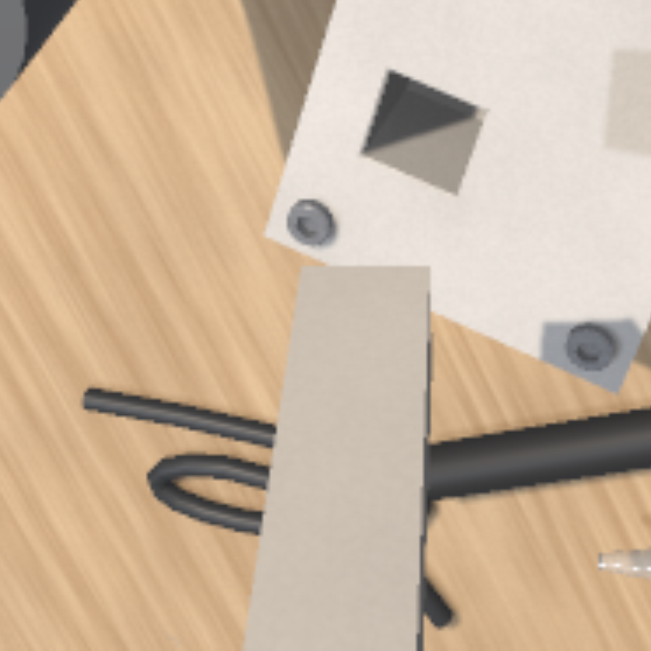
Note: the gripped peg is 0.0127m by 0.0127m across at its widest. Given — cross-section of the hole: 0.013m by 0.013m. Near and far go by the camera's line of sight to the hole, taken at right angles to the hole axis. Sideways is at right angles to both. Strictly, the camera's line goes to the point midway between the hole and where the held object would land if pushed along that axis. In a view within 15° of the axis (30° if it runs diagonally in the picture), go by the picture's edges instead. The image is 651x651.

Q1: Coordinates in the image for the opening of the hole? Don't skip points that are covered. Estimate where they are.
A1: (422, 134)

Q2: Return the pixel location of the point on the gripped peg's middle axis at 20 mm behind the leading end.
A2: (353, 470)

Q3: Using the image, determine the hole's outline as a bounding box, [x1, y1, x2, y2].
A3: [361, 71, 486, 197]

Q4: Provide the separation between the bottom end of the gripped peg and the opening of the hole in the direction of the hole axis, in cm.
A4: 3.97

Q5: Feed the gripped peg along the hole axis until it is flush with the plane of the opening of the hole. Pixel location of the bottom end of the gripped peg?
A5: (472, 126)

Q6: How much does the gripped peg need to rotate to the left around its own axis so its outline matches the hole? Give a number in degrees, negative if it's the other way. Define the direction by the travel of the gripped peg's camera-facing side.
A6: -17

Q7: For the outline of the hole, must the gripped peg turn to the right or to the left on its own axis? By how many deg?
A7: 17° right

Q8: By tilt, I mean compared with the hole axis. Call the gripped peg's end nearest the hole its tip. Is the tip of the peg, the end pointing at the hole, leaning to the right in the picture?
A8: No

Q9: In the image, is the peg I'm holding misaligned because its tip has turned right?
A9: No

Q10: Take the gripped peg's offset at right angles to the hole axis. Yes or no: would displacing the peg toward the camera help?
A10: No

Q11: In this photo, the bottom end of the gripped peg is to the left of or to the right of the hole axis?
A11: Right

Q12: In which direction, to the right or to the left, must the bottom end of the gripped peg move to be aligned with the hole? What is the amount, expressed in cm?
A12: 0.48 cm left
